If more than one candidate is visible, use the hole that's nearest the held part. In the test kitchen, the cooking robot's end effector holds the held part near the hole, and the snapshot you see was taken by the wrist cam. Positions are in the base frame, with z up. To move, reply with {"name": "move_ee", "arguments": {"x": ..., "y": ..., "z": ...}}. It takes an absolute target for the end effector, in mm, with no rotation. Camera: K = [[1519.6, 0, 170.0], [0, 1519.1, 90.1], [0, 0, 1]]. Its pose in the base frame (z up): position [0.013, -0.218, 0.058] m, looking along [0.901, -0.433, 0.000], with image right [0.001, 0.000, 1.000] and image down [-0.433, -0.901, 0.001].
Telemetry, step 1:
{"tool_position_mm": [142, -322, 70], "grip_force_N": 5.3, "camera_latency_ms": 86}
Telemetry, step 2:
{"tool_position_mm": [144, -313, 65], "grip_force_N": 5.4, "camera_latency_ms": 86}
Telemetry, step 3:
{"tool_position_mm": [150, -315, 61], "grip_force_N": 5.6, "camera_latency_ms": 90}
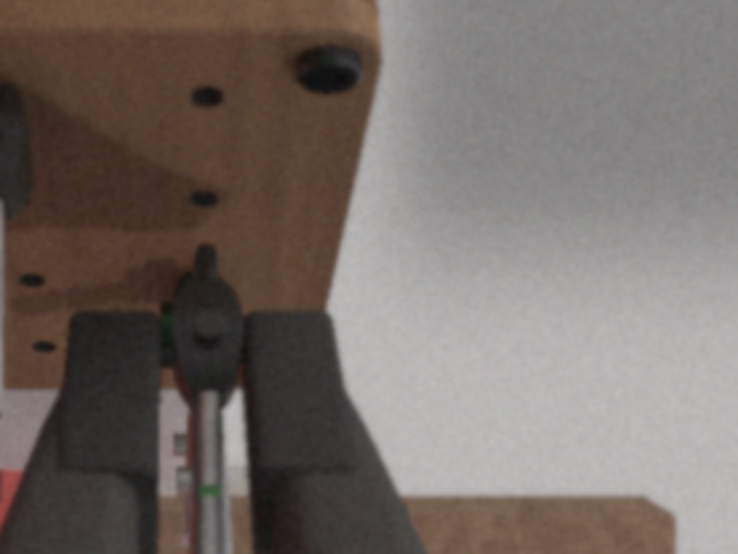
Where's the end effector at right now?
[150, -315, 61]

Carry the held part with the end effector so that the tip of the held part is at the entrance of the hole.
{"name": "move_ee", "arguments": {"x": 156, "y": -312, "z": 61}}
